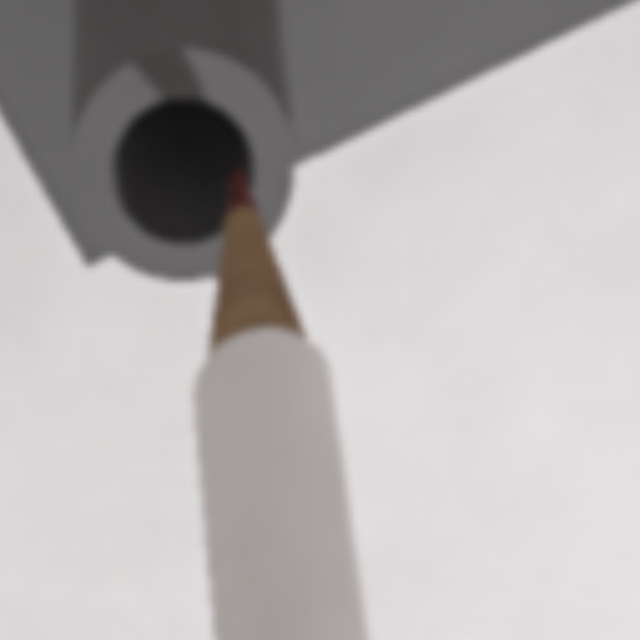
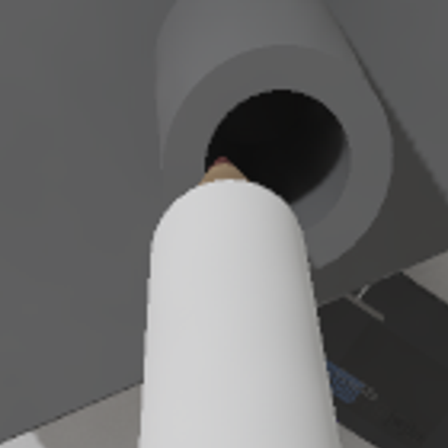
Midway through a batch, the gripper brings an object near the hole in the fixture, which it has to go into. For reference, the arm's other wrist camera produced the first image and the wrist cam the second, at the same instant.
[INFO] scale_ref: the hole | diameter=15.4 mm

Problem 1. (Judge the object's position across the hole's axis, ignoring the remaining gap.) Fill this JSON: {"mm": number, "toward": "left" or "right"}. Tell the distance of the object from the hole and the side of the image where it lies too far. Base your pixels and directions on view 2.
{"mm": 5.8, "toward": "left"}
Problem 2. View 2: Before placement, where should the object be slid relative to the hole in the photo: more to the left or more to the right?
It should be slid more to the right.
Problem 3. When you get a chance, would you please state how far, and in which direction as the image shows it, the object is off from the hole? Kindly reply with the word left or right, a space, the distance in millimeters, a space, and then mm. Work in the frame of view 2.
left 5.8 mm
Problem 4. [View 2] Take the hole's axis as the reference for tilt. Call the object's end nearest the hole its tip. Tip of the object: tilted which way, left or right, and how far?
2.1° to the right
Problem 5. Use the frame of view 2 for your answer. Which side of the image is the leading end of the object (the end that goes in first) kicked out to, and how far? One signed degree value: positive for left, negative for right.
-2.1°
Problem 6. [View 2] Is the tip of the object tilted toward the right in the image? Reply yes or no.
yes
